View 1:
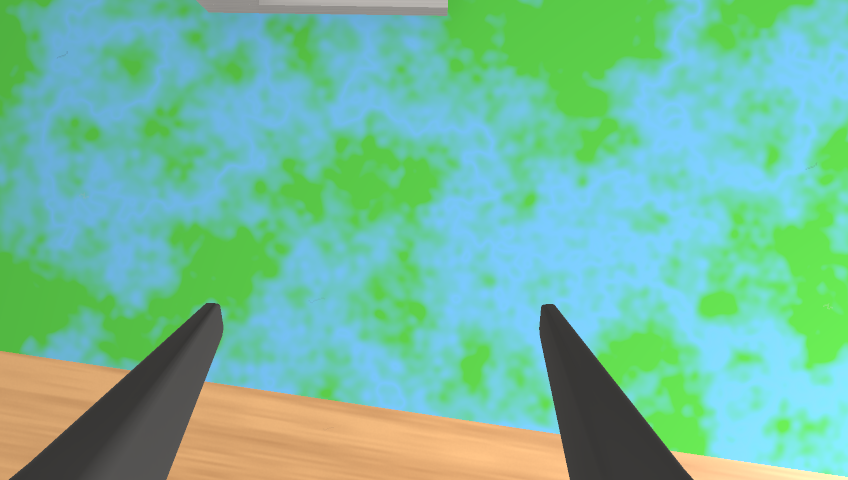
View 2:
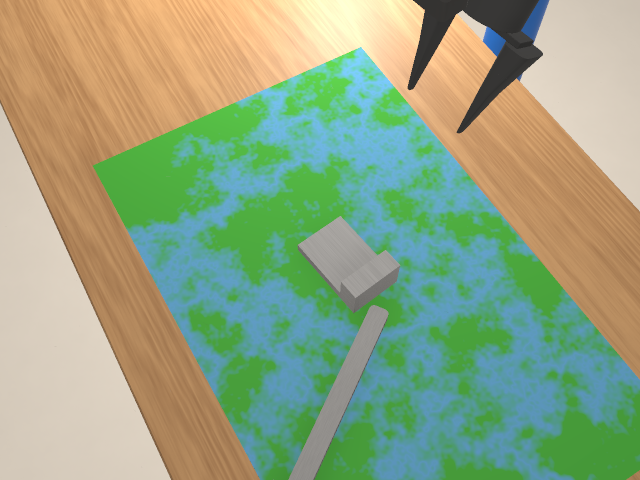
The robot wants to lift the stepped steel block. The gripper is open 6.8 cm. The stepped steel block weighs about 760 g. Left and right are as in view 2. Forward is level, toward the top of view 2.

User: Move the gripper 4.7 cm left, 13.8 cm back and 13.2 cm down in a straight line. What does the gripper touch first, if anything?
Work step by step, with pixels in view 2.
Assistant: Path of the gripper's tip: (434, 110) to (381, 293)
Height above the table: 12.9 cm to -0.2 cm
After 17.6 cm, a finger hits the stepped steel block at (366, 251).
Answer: The stepped steel block
